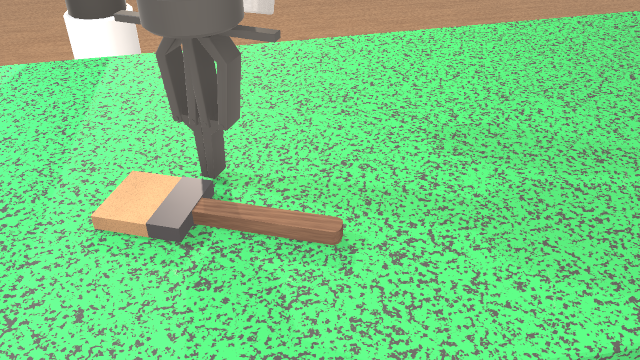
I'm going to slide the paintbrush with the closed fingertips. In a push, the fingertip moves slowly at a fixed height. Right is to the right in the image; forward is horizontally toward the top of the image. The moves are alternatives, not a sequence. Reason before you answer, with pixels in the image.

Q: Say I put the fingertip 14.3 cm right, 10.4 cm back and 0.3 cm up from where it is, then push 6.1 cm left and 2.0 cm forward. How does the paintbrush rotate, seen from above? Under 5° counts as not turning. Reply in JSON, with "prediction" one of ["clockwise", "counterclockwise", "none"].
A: Center of mass: (193, 209)
Path: (398, 248) to (310, 231)
The line of the push goes through the center of mass.
That leaves almost no lever to turn it.
Answer: {"prediction": "none"}

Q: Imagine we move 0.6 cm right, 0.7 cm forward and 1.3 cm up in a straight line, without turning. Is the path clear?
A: Path of the gripper's tip: (214, 171) to (220, 153)
Height above the table: 0.5 cm to 1.8 cm
Nothing is in the way.
Answer: Yes.

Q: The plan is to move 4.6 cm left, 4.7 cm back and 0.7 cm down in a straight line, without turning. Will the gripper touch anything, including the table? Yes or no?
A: Path of the gripper's tip: (214, 171) to (147, 213)
Height above the table: 0.5 cm to -0.2 cm
After 1.6 cm, a finger hits the paintbrush at (197, 178).
Answer: Yes
